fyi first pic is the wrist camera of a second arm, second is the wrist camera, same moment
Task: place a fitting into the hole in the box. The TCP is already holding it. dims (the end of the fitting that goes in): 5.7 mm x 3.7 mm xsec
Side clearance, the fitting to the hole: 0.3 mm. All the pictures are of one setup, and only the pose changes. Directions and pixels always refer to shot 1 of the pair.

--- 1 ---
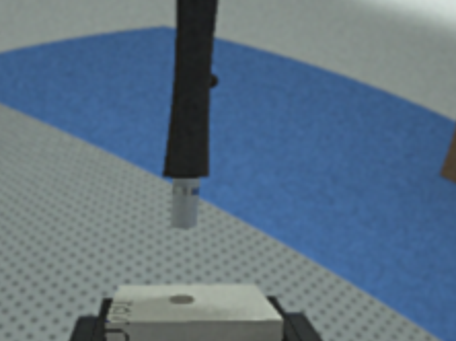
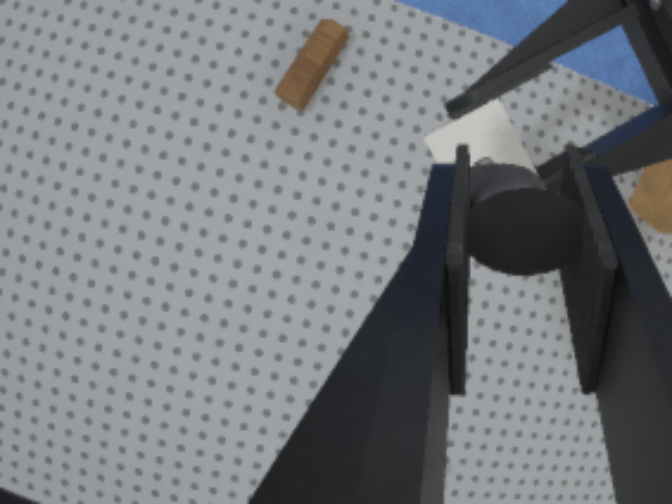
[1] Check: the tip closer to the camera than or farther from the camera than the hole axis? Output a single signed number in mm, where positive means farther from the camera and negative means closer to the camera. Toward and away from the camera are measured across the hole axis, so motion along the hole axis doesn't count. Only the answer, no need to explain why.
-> -1.6
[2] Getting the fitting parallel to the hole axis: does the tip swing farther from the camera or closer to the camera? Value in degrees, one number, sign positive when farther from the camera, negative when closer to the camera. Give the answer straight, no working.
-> -3
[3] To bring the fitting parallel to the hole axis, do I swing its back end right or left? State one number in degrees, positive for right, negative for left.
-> -4
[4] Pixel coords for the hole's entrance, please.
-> (181, 299)
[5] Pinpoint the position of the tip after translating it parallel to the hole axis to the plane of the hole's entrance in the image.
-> (183, 301)

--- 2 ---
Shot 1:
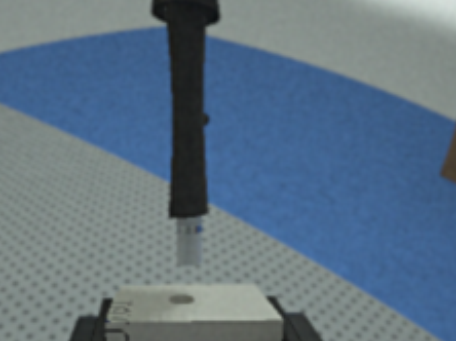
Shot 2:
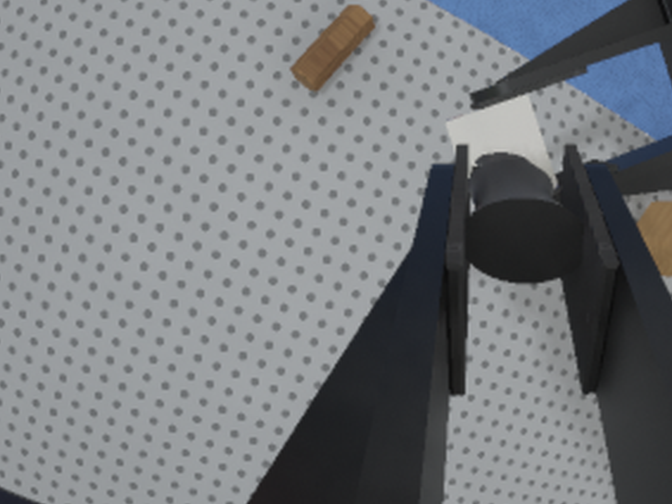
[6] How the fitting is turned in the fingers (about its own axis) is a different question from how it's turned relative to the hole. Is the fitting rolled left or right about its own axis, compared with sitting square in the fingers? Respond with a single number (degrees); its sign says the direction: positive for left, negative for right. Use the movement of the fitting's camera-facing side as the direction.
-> 3
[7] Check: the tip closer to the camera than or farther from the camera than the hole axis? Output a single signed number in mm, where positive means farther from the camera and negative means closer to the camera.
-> -0.3
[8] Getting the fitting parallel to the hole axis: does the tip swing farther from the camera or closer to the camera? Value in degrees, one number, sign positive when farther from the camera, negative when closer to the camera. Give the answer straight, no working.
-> 0
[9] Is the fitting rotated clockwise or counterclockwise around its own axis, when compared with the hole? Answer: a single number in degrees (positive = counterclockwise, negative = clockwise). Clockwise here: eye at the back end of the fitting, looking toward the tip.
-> -23
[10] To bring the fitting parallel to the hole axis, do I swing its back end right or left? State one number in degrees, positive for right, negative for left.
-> 0
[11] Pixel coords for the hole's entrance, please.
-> (181, 299)
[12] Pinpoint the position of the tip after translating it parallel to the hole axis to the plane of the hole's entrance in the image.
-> (189, 299)

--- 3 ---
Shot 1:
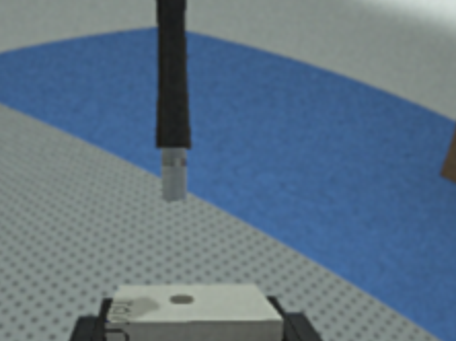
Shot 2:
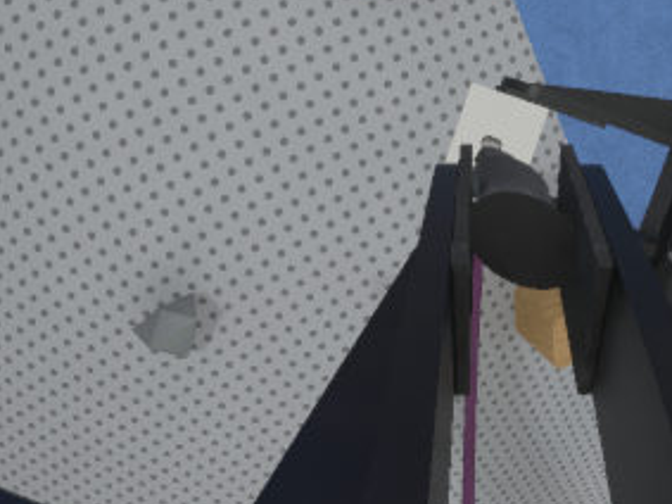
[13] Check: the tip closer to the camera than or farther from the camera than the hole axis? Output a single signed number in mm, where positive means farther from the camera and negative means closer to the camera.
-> -3.3
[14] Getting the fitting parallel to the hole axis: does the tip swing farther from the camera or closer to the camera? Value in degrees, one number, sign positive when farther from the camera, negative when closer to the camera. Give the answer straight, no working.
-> 0
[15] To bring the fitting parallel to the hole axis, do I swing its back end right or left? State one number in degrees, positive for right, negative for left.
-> 0
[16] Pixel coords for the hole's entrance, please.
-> (181, 299)
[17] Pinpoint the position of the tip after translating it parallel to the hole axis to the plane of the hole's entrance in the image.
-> (175, 304)

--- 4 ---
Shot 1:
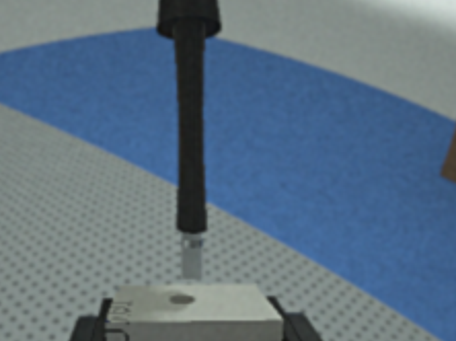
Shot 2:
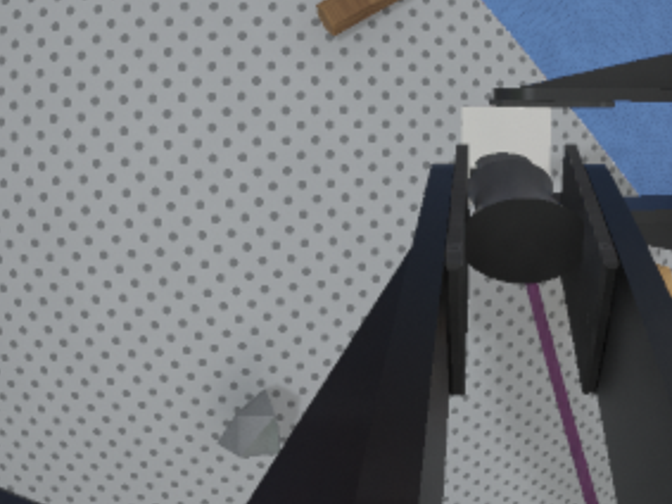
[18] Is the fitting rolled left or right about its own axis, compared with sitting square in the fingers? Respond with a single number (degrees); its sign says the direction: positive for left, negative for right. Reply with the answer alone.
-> 0
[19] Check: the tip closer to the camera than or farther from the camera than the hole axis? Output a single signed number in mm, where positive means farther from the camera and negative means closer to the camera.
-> 0.6
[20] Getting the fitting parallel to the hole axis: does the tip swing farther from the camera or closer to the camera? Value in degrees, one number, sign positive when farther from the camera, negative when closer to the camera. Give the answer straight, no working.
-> 0
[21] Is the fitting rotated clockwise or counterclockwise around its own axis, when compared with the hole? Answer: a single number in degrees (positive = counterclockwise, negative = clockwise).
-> 0
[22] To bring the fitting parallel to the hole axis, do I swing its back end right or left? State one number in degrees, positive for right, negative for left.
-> 0
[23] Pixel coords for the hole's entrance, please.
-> (181, 299)
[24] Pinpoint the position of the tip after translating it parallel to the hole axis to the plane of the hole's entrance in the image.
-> (191, 298)

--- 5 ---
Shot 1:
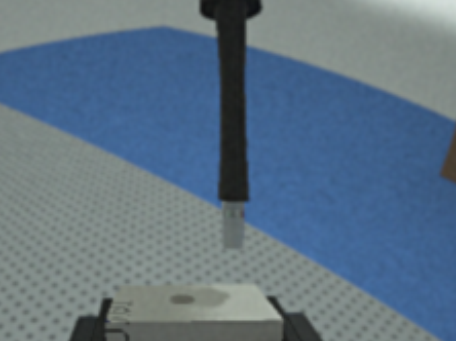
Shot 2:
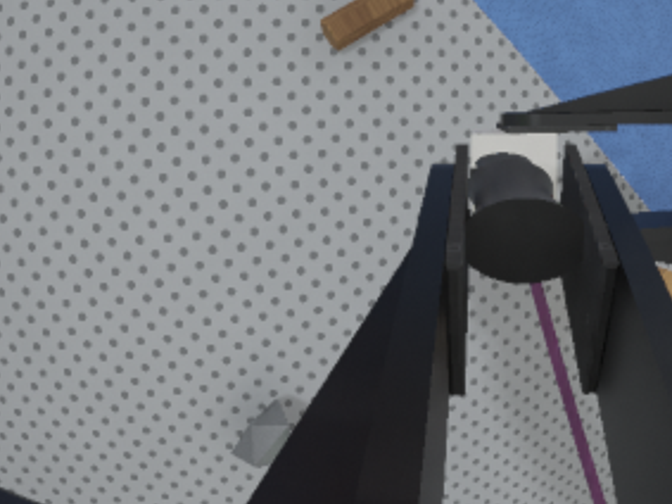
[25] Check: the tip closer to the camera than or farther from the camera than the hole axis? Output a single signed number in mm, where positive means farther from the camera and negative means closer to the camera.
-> 3.8
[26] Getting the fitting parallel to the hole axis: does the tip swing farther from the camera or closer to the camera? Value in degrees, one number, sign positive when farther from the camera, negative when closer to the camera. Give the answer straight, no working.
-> 0
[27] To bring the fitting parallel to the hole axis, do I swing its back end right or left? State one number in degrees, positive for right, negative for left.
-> 0
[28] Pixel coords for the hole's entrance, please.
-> (181, 299)
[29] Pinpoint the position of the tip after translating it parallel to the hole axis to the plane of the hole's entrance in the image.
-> (231, 294)
